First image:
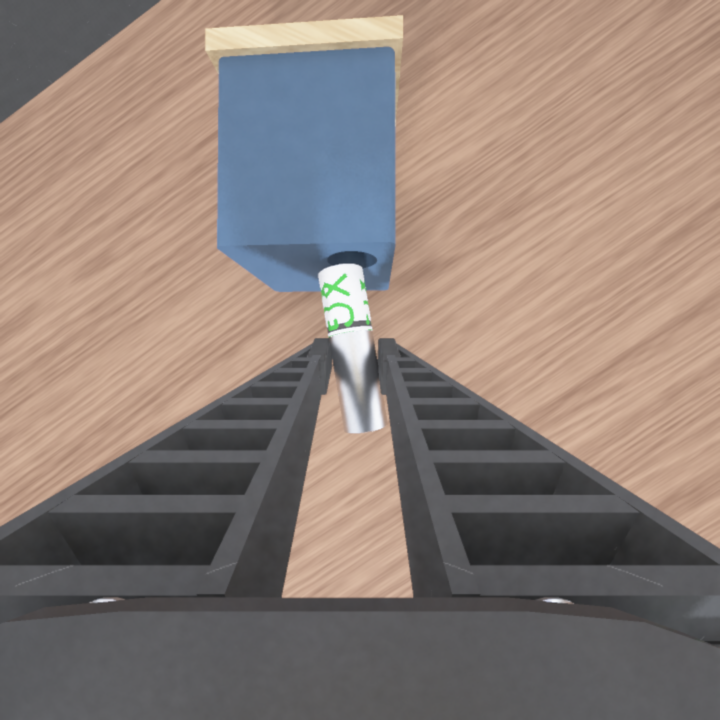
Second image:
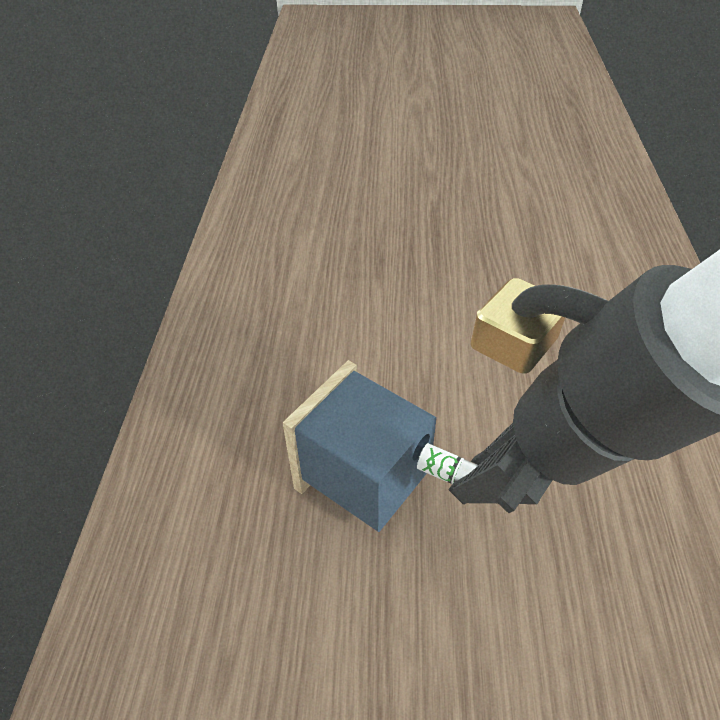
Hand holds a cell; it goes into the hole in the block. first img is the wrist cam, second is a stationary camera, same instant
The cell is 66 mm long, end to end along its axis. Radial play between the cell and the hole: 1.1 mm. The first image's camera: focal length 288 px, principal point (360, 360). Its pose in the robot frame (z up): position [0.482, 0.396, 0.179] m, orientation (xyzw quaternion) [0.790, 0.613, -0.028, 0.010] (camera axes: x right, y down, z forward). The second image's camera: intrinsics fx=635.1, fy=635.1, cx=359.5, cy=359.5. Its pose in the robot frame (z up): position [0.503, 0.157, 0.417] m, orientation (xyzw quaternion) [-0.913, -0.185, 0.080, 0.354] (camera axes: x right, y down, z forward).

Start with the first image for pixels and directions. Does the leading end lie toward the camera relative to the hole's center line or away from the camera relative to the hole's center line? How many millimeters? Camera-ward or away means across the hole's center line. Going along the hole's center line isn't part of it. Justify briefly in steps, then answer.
The first image: leading end at (340, 271), hole at (352, 260)
The second image: leading end at (422, 455), hole at (421, 447)
Let g be the gap along the axis, d the offset away from the first image's camera, and s the offset to the right in the first image
s ≈ -4.9 mm
In the first image it looks 4.3 mm out along the axis: 0.94 g + 0.34 d + 0.01 s = 4.3
In the second image it looks 4.7 mm across the axis (down is positive): 0.61 d - 0.79 s = 4.7
Solving: g = 4.1 mm, d = 1.4 mm
Answer: 1.4 mm away
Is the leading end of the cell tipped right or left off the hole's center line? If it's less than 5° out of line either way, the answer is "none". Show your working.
Leading end at (340, 271)
50 mm back along its center line: (360, 391)
If it were straight, that would be at (340, 393)
The difference has a component of 20.0 px right
At about 2.44 px/mm, that's 20.0 / 2.44 = 8.2 mm
Its back end leans asin(8.2 / 50) = 9° that way, so its leading end points left
Answer: Left
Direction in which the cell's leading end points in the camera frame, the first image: [-0.16, -0.99, 0.01]
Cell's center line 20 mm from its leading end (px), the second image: (450, 468)
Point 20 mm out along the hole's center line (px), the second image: (446, 462)
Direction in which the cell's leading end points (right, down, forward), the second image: [-0.88, -0.35, 0.32]
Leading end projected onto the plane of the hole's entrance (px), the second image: (417, 452)
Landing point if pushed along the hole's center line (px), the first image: (340, 261)
